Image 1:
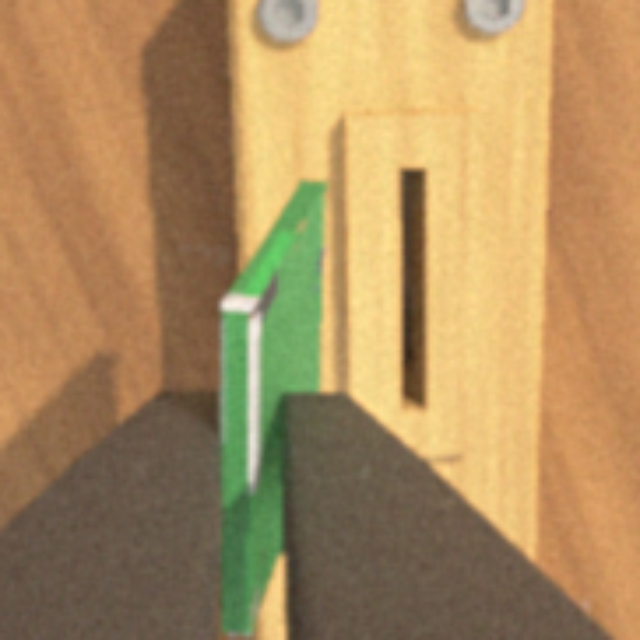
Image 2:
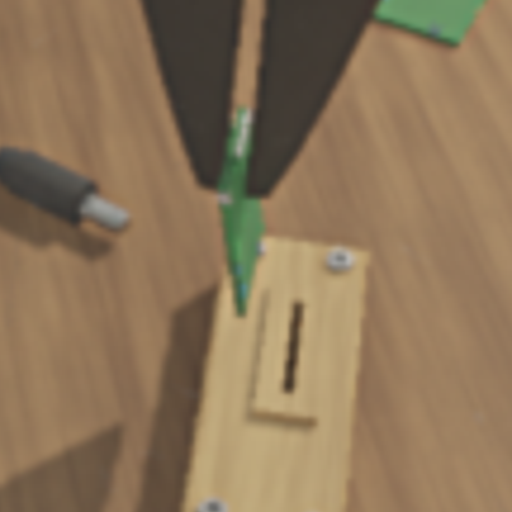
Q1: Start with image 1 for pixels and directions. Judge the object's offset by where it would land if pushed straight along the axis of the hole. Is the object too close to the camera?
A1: Yes.
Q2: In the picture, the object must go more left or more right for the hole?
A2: More right
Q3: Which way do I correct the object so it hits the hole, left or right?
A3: right
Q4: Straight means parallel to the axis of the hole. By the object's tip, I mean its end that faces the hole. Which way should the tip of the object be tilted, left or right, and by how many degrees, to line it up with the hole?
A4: Left, 10 degrees
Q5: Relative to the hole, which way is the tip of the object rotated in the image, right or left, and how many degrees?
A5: Right, 10 degrees
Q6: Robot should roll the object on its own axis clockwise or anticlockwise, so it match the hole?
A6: anticlockwise
